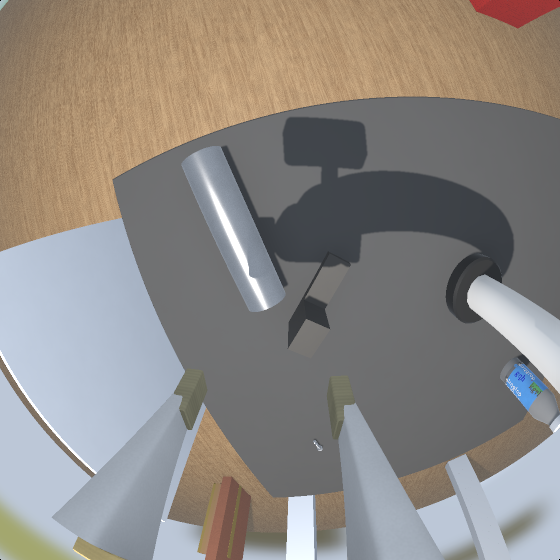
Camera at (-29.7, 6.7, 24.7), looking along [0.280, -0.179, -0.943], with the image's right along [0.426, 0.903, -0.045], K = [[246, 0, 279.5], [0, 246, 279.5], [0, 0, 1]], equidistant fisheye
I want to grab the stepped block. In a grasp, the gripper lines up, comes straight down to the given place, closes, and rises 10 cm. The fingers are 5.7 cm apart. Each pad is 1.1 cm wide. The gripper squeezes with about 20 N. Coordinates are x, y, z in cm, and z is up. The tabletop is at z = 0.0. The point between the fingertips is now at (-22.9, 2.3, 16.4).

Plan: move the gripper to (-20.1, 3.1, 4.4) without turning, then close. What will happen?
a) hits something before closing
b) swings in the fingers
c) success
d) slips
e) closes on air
d

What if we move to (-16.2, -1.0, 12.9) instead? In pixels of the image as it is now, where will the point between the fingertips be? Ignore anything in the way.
(271, 423)

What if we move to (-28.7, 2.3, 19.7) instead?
(153, 315)

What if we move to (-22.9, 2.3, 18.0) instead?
(262, 411)

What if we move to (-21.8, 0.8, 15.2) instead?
(251, 390)

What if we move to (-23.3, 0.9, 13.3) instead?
(245, 350)

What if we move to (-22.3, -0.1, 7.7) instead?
(253, 322)

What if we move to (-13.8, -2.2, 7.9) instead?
(275, 399)

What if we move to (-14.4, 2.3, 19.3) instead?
(328, 501)
